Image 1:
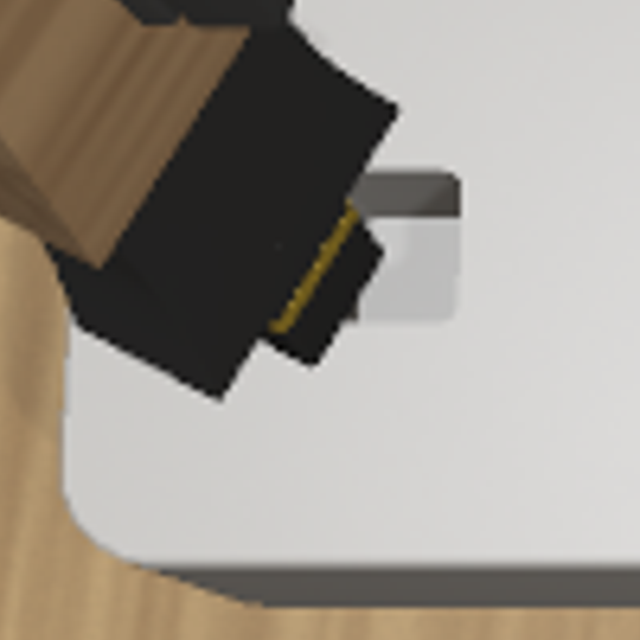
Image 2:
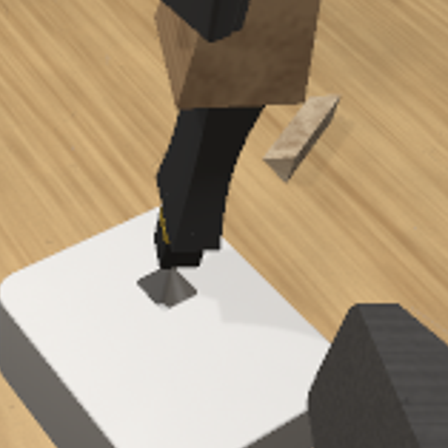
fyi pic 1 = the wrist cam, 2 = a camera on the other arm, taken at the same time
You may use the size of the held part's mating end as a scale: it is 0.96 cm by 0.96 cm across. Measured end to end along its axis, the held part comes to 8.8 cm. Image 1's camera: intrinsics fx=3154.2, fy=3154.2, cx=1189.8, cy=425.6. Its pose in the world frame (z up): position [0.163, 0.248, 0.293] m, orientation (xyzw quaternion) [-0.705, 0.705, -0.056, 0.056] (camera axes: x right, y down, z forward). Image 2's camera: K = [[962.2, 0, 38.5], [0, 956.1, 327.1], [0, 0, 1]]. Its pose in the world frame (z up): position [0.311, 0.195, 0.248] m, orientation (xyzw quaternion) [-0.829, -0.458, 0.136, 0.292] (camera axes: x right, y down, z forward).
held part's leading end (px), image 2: [176, 252]
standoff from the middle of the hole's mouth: 6.2 mm
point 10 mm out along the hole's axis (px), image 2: [173, 258]
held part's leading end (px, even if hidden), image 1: [292, 279]
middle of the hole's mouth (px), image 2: [167, 287]
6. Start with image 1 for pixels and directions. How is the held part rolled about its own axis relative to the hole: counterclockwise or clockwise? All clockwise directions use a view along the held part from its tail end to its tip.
clockwise
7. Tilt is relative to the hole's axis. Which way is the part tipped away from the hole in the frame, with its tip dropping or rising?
dropping
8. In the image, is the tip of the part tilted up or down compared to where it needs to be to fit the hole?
down
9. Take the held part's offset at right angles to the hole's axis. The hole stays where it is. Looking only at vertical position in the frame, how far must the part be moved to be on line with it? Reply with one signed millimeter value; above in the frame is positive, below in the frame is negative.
+3.6 mm
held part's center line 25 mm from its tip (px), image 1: [198, 166]
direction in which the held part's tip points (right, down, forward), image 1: [-0.05, 0.23, 0.97]
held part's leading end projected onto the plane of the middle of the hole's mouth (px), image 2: [172, 269]
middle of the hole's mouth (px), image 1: [382, 246]
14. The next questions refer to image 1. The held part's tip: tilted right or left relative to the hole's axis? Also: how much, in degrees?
3° left
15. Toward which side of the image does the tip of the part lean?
Left
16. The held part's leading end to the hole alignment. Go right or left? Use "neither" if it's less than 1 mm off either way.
right
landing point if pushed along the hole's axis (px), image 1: [317, 297]
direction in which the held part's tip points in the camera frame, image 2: [-0.04, 0.54, 0.84]
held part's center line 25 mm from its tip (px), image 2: [195, 180]
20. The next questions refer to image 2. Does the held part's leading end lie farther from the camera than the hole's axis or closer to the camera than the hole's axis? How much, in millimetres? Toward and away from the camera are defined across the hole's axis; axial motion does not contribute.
5.7 mm farther
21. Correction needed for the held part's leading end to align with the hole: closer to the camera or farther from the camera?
closer
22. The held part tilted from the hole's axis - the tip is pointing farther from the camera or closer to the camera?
farther
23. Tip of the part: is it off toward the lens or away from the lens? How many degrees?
Away from the lens, 5°
